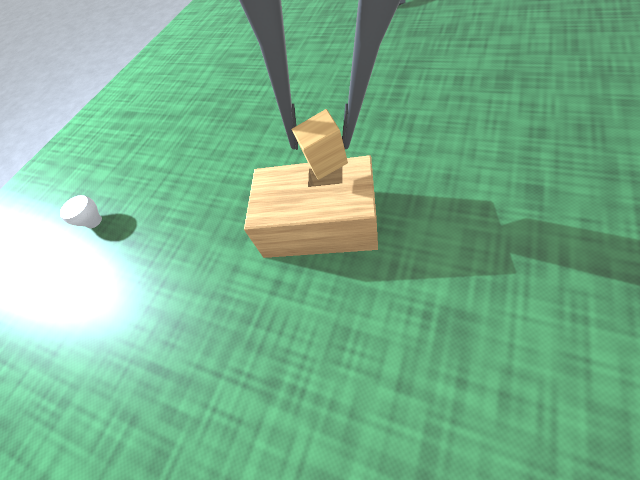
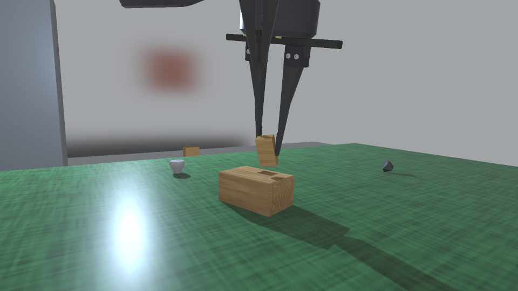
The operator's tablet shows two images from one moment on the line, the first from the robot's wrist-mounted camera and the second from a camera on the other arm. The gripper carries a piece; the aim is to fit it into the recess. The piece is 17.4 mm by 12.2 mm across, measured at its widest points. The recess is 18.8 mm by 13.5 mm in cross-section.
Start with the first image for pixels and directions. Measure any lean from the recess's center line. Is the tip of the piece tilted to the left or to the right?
The tip is tilted to the right.
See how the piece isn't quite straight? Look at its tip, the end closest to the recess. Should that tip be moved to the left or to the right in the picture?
Left
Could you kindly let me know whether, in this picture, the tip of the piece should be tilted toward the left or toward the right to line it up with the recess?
The tip should be tilted toward the left.
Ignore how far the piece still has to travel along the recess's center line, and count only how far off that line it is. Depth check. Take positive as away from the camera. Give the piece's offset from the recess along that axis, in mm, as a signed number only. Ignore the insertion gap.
-1.6
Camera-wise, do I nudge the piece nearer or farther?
farther
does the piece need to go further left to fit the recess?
yes
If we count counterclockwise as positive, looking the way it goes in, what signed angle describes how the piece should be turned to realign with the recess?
-25°
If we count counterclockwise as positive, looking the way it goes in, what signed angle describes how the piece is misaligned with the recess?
25°
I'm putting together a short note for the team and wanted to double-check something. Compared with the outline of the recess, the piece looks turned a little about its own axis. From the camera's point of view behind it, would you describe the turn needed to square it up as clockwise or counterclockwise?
Clockwise
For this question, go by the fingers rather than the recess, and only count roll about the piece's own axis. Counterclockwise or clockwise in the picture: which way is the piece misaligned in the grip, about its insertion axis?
counterclockwise
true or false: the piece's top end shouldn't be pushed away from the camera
false
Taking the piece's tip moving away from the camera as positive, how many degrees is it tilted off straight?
16°
